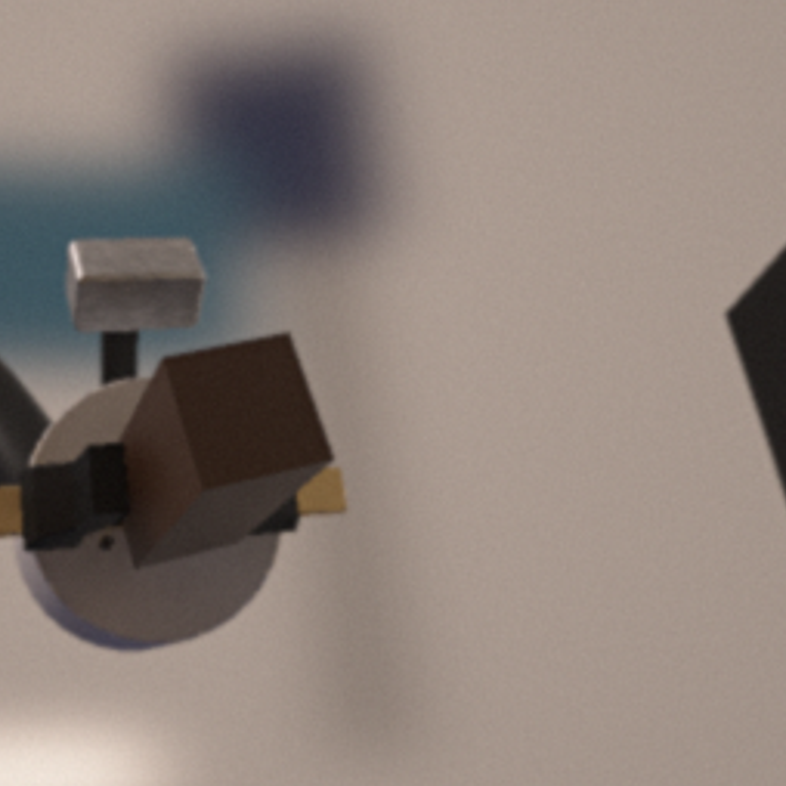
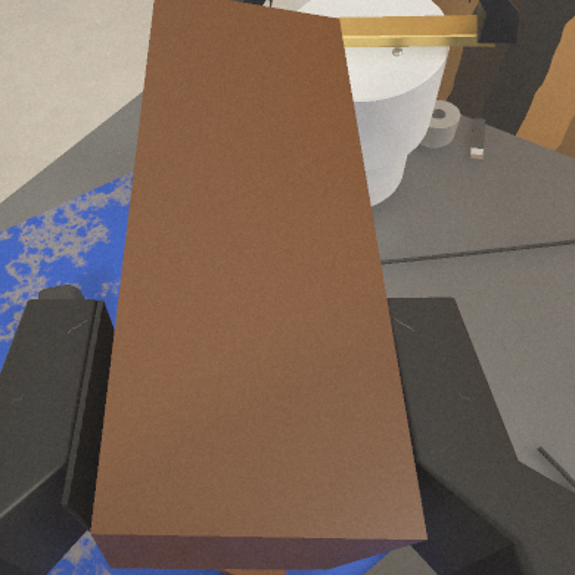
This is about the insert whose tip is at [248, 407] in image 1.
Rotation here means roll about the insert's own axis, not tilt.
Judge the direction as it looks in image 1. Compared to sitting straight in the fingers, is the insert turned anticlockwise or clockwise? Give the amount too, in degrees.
anticlockwise, 10 deg
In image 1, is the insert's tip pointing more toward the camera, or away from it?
toward
